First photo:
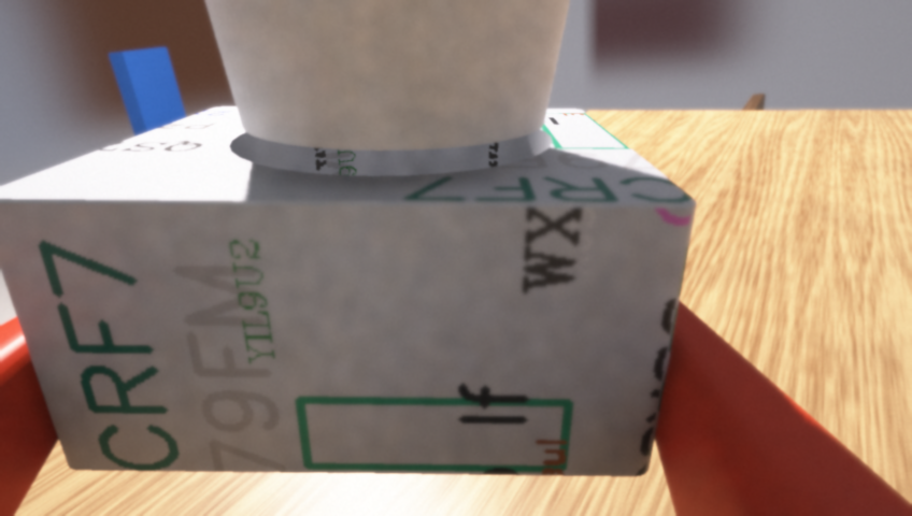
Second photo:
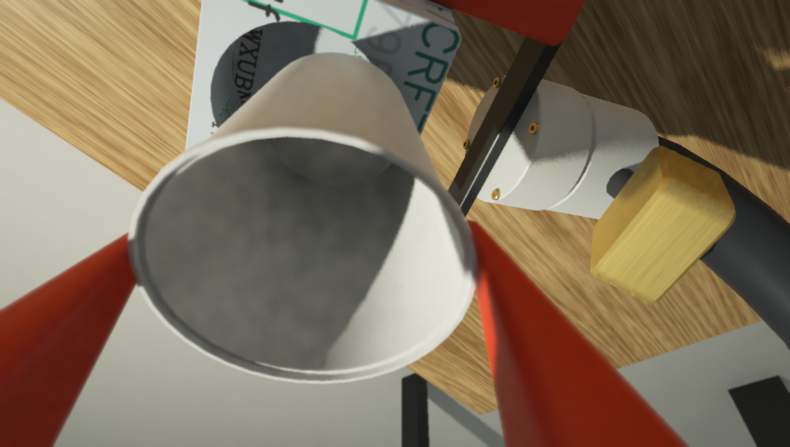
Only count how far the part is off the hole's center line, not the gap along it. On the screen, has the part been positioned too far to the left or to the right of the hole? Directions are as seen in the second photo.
It has been positioned too far to the right.
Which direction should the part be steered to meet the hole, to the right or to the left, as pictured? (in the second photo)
It should be steered to the left.
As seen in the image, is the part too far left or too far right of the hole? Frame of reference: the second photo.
Too far right
